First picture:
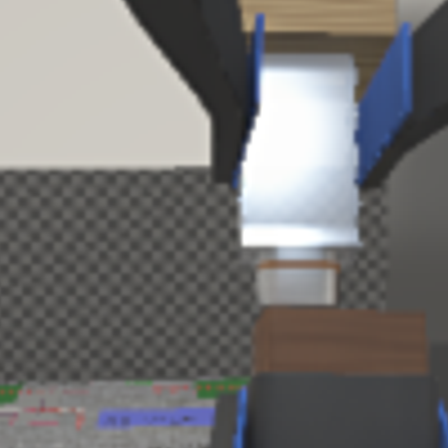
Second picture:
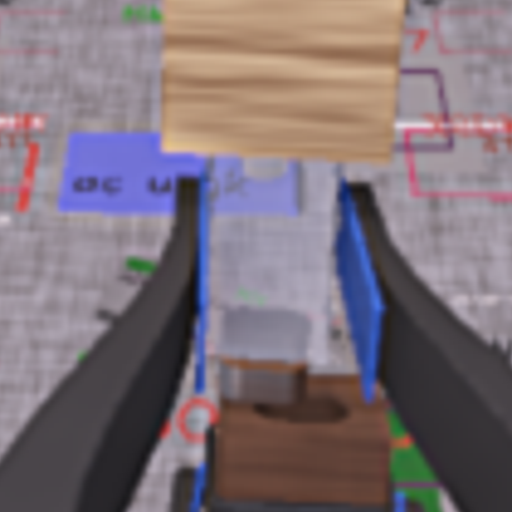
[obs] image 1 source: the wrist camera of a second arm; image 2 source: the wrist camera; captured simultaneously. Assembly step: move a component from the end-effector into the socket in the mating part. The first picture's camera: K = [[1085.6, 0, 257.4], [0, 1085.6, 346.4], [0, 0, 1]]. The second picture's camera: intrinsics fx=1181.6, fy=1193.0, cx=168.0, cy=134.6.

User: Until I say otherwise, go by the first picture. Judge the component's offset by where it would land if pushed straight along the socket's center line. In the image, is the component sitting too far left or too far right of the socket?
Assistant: Left
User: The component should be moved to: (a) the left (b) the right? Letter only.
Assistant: b
